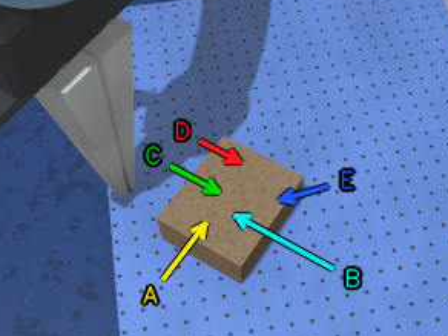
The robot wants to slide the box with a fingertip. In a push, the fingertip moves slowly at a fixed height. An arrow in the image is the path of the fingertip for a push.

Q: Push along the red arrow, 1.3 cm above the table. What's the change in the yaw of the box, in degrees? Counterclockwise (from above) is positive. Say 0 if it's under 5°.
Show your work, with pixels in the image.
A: The push goes from (200, 141) to (239, 161).
In the image, it goes mostly right.
The center of mass is at (232, 208).
The push's line passes above the center of mass.
Pushing right, above the center of mass, turns it clockwise.
Answer: -17
